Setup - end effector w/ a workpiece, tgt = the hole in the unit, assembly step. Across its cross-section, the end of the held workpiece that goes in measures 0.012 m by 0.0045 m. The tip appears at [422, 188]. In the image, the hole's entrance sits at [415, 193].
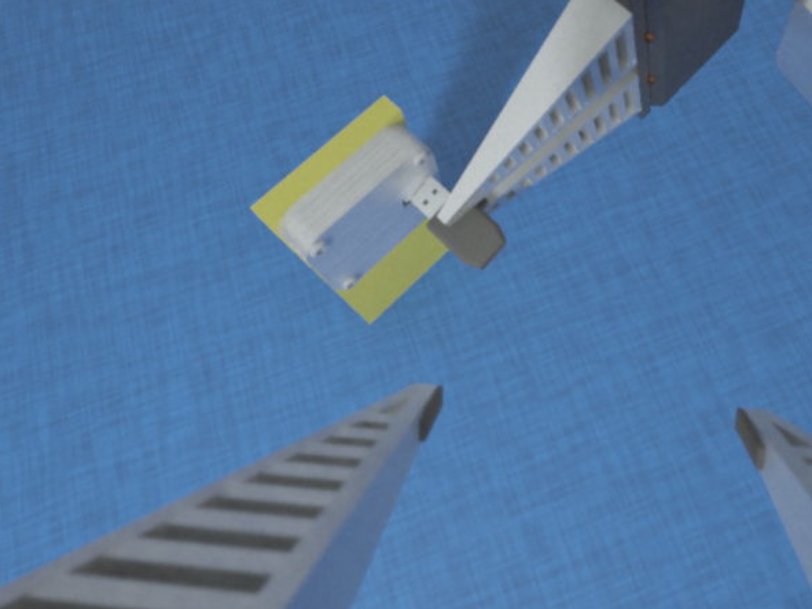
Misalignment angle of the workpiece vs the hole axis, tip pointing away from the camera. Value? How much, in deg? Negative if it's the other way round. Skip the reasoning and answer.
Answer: 0
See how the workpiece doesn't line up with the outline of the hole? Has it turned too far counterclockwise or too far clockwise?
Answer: counterclockwise
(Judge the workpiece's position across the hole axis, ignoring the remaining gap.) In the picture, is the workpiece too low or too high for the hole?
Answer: It's too high in the picture.
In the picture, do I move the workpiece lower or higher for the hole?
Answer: Move it lower in the picture.
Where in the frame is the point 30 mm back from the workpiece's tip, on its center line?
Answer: [477, 240]
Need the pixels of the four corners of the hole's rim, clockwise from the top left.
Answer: [401, 202], [427, 179], [429, 185], [404, 207]
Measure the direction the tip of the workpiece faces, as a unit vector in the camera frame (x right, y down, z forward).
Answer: [-0.71, -0.64, 0.28]
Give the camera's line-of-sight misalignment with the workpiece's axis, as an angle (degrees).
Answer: 65°
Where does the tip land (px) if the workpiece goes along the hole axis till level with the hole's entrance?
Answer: [421, 188]
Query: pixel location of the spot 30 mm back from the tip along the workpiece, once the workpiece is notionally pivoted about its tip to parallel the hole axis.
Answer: [477, 240]
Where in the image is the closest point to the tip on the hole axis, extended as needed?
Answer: [416, 194]
